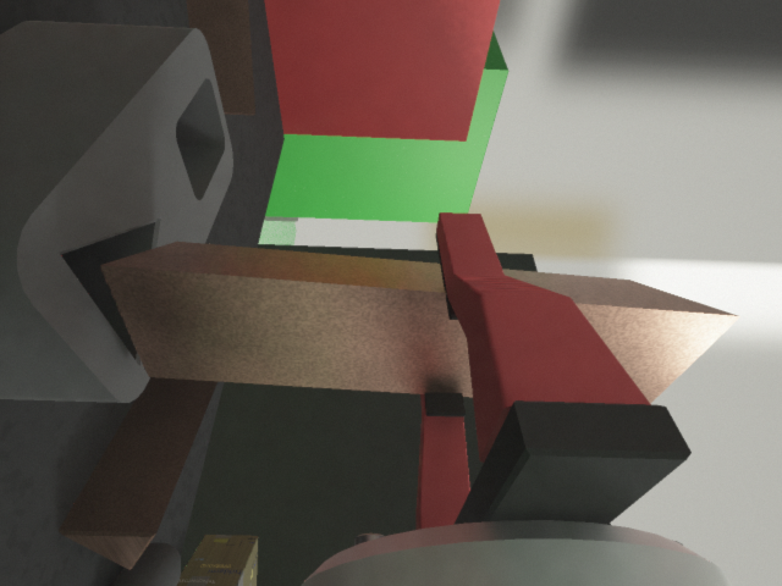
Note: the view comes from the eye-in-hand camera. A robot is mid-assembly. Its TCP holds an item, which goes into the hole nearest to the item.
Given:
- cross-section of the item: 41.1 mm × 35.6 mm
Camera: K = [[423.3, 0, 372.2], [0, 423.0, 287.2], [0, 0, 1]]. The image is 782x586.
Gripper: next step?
Swing the item's tail end 3 degrees toward the top of the picture and 3 degrees nearer to the camera, pivoting on its tip. Turn it 5 degrees anticlockwise, as seen from its tail end. Move the item 4 mm toward the top of the picture and 3 mm further from the camera. Then guide it straight in.
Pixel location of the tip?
(142, 294)
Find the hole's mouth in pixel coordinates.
(127, 280)
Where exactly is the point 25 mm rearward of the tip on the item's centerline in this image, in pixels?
(237, 301)
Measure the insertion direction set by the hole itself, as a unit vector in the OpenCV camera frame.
[-1.00, -0.03, -0.02]
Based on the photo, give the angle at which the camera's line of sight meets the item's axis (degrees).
66 degrees
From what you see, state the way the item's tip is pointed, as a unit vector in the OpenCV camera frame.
[-0.99, -0.08, -0.07]
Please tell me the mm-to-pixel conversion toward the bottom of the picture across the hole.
3.7
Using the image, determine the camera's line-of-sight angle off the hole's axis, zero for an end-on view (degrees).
61 degrees
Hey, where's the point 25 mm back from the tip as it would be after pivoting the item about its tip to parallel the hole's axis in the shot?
(236, 297)
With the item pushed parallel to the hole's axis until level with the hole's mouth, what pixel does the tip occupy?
(119, 293)
